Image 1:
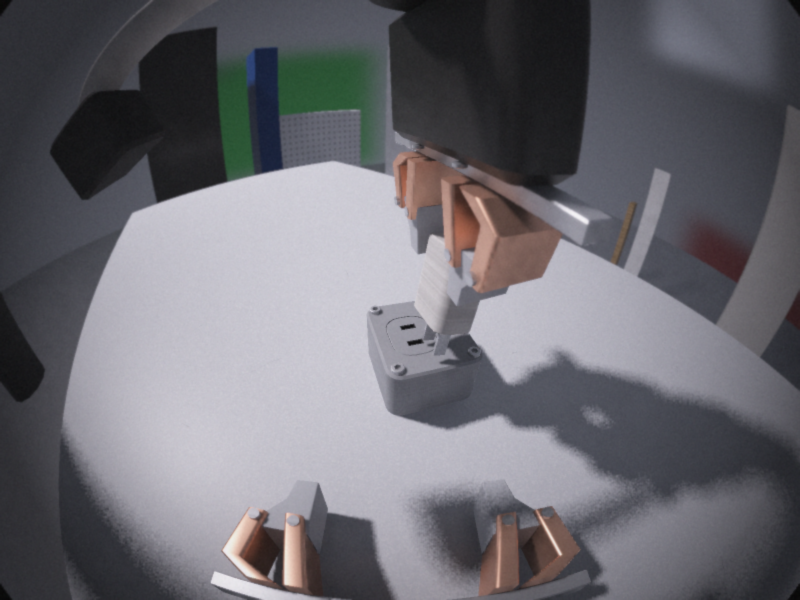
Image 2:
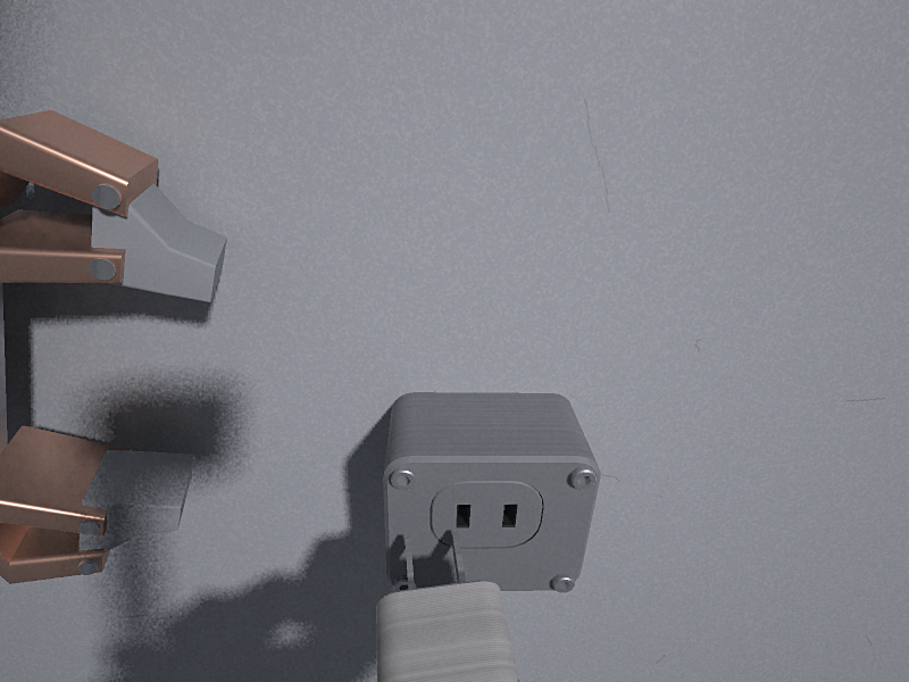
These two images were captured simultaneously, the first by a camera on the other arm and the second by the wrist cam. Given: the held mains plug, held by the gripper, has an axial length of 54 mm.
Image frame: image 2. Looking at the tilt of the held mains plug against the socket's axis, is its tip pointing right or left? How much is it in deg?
Left, 5 deg

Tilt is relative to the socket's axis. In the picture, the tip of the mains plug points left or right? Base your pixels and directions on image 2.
left

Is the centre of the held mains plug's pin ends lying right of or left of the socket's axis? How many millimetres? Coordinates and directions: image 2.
Left, 15.3 mm

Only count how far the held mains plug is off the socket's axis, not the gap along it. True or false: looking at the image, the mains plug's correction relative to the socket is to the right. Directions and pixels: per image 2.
True

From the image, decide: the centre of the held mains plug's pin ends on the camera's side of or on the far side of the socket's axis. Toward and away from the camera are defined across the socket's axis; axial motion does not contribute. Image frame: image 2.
Far side

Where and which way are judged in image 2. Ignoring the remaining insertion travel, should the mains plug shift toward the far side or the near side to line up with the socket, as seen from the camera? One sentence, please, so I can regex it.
It should shift toward the near side.

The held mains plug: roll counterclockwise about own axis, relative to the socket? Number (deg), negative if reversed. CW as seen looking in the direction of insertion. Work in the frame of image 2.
2

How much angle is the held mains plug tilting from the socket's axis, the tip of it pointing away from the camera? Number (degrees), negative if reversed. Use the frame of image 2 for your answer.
-11

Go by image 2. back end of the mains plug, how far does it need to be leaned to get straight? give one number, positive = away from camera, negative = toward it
-11°

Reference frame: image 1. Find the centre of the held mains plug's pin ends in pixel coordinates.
(432, 347)

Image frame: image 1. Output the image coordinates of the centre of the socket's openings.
(411, 334)

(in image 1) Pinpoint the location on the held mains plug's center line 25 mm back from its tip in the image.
(445, 302)

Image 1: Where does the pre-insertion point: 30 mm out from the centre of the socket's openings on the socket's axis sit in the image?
(414, 286)

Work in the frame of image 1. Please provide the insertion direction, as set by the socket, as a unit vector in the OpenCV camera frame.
[-0.03, 0.82, 0.58]

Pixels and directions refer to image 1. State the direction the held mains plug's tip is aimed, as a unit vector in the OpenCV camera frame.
[-0.18, 0.88, 0.44]

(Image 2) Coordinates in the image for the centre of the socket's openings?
(486, 516)

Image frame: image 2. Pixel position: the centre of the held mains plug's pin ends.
(431, 541)

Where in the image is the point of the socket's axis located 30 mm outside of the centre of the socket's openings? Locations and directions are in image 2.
(499, 619)

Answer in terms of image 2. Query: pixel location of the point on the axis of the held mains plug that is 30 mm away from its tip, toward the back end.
(445, 663)

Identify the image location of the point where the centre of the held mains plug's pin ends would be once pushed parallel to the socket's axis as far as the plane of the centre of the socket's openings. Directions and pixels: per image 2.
(431, 532)

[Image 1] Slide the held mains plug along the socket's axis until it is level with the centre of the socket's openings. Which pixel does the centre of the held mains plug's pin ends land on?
(432, 351)

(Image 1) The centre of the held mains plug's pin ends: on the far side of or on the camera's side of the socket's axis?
Camera's side

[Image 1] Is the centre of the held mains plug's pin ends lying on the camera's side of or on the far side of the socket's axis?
Camera's side

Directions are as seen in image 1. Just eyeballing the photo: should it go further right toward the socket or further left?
It should go further left.

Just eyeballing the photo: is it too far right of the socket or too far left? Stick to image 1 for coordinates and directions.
It's too far right.
